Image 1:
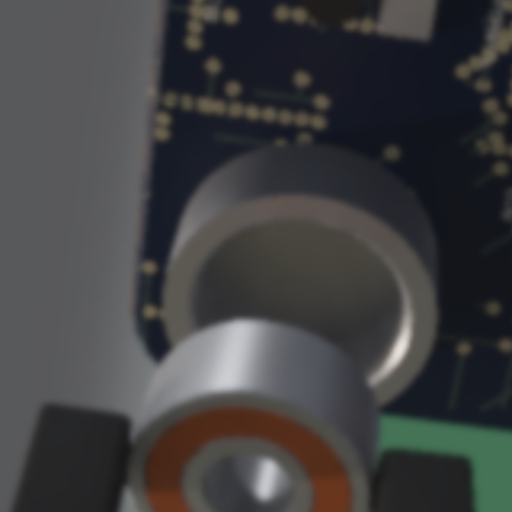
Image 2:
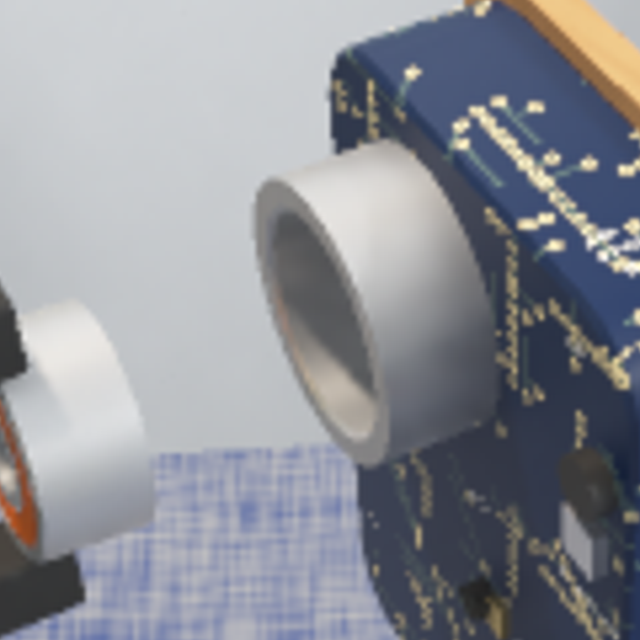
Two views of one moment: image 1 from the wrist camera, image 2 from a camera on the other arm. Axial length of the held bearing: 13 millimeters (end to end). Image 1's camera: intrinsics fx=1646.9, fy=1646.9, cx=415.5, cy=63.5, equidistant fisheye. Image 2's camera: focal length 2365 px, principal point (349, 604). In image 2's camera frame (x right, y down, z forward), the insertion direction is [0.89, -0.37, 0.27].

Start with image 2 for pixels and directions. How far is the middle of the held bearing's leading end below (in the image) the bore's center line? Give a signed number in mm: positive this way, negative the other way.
1.0

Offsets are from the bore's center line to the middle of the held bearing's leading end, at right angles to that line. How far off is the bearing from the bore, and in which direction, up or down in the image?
1.0 mm down

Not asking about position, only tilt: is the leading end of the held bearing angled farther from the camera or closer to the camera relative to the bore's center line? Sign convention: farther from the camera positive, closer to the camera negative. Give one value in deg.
1.9

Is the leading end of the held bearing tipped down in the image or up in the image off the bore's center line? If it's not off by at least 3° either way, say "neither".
neither

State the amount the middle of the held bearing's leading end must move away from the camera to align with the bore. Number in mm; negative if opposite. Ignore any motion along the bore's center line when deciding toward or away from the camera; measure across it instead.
4.3

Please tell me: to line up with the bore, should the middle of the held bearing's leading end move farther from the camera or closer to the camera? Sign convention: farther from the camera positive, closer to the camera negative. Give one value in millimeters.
4.3
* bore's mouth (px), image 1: (298, 315)
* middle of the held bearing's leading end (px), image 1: (264, 419)
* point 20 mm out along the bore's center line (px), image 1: (285, 410)
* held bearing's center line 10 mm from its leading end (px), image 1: (251, 475)
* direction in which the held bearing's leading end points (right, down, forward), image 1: [0.06, -0.40, 0.91]
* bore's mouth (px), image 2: (319, 324)
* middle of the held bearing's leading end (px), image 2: (108, 414)
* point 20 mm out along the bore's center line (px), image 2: (157, 385)
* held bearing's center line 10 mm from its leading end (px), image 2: (21, 443)
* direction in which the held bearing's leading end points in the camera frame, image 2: [0.89, -0.34, 0.30]
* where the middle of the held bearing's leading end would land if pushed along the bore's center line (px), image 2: (333, 329)
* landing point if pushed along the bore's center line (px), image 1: (284, 287)

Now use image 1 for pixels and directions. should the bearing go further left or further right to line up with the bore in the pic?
further right

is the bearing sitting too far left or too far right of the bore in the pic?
too far left
